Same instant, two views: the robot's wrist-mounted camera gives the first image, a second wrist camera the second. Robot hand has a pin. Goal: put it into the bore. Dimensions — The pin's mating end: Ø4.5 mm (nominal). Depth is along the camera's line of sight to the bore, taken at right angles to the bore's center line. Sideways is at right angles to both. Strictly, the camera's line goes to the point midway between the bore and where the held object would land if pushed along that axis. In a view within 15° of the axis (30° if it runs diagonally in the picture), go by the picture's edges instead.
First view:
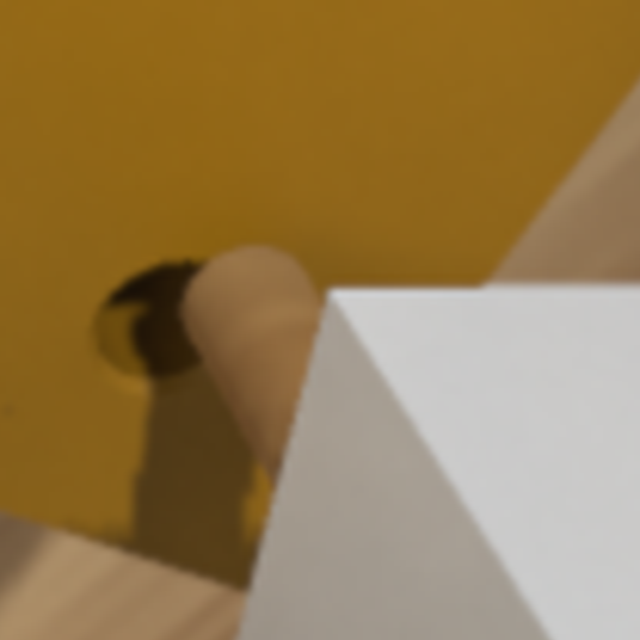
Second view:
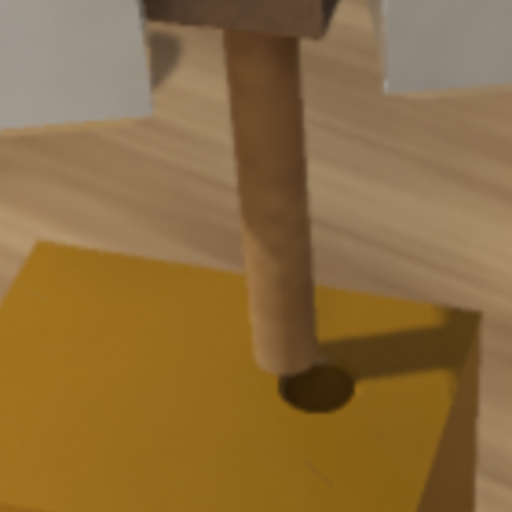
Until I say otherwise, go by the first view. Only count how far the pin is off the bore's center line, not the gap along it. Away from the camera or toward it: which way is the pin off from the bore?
toward
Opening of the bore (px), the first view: (168,329)
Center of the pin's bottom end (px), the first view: (241,294)
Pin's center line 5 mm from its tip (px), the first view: (285,369)
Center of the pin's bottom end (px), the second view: (286,356)
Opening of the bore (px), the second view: (319,383)
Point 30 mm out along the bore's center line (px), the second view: (296,7)
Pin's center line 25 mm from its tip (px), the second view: (262,50)
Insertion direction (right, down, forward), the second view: [0.02, 0.63, 0.78]
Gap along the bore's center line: 0.11 cm
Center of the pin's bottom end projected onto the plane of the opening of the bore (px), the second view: (287,367)
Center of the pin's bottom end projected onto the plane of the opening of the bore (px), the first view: (232,279)
